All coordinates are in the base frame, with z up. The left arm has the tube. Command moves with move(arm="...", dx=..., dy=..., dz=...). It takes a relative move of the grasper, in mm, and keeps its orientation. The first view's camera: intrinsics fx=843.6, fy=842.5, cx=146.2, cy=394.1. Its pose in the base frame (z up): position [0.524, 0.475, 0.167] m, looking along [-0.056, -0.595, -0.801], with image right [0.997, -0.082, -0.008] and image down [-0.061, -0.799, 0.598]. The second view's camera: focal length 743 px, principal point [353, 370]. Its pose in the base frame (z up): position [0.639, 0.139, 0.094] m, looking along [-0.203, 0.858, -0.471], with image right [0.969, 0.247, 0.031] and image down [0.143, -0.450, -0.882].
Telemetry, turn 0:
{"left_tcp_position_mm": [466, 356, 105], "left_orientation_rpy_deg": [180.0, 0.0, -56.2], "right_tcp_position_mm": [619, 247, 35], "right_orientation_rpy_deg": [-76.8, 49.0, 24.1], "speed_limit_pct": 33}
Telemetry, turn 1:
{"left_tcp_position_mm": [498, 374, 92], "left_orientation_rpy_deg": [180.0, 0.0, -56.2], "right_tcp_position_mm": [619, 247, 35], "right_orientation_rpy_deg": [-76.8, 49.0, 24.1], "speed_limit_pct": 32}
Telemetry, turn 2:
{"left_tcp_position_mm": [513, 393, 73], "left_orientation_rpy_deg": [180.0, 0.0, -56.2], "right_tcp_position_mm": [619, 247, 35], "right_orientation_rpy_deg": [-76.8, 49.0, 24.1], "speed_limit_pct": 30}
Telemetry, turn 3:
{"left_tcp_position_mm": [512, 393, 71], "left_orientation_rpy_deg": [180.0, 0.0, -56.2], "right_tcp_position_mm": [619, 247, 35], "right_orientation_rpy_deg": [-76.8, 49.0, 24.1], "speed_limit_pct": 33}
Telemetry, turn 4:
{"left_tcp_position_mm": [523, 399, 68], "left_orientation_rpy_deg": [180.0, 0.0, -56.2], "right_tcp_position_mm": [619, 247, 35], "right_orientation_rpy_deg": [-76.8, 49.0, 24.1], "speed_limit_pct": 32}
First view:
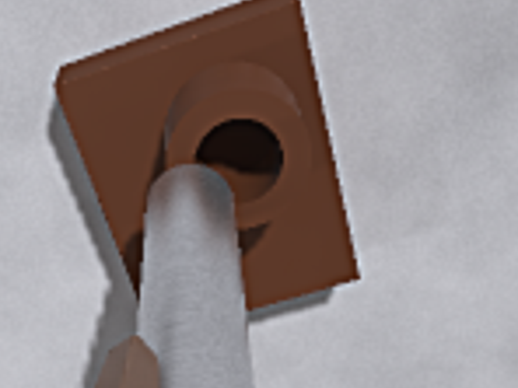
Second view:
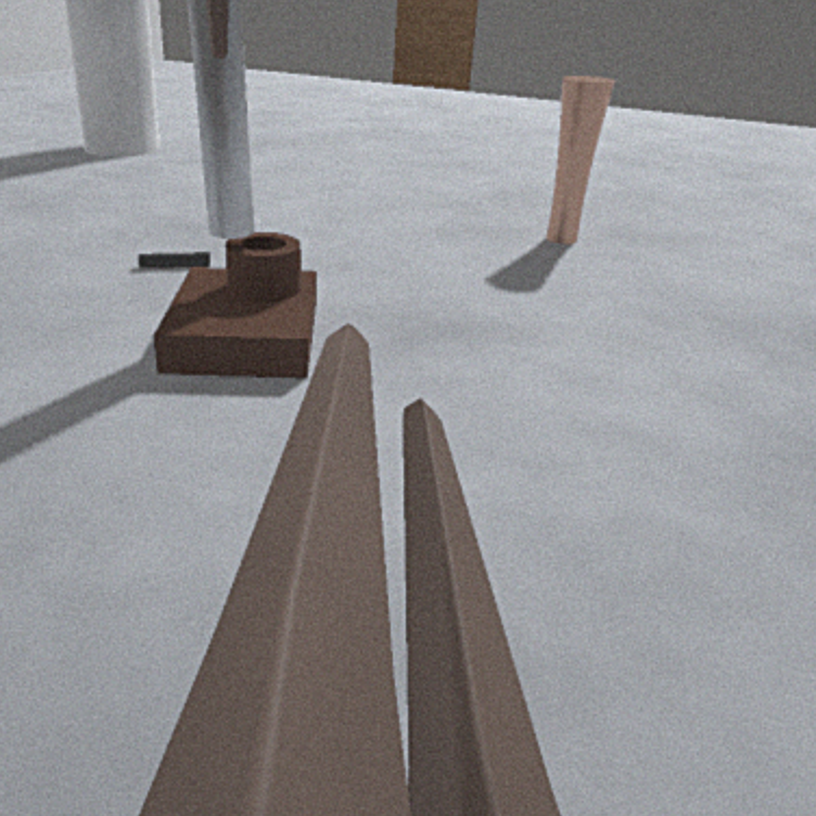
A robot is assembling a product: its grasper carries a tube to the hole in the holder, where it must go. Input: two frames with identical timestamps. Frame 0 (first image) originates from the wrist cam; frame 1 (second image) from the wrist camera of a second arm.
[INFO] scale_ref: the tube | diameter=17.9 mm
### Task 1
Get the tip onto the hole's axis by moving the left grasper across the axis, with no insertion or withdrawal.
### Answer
move(arm="left", dx=11, dy=6, dz=0)
